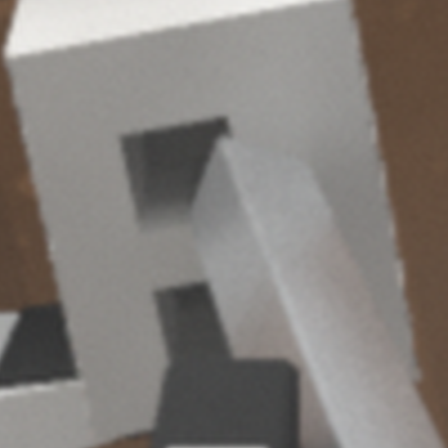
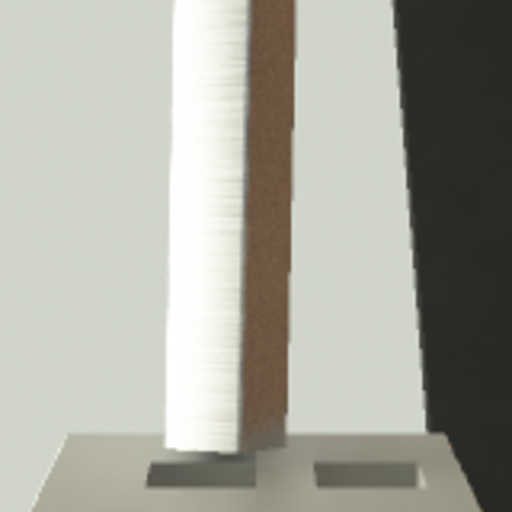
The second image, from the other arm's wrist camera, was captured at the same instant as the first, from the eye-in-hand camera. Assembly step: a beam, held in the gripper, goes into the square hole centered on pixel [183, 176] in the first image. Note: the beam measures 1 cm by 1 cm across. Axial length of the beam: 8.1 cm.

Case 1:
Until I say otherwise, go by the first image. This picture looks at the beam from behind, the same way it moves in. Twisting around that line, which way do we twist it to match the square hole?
Counterclockwise.
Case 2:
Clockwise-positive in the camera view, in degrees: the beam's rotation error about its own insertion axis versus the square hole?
31°
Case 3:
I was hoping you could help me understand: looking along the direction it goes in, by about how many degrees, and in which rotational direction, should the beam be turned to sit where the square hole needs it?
31° counterclockwise
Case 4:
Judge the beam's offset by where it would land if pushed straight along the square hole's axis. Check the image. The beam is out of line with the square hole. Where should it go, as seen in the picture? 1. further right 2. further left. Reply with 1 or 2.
2
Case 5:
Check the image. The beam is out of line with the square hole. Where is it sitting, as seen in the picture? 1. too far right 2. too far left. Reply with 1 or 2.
1
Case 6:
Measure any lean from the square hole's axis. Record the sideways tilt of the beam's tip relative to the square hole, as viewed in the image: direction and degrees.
Left, 8°
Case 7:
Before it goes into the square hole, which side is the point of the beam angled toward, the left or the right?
It's angled toward the left.
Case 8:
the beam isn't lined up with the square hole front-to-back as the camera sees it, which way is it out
back, away from the camera
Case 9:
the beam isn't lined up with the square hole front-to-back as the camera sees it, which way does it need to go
forward, toward the camera
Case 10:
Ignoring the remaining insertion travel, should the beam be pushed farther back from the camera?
No.
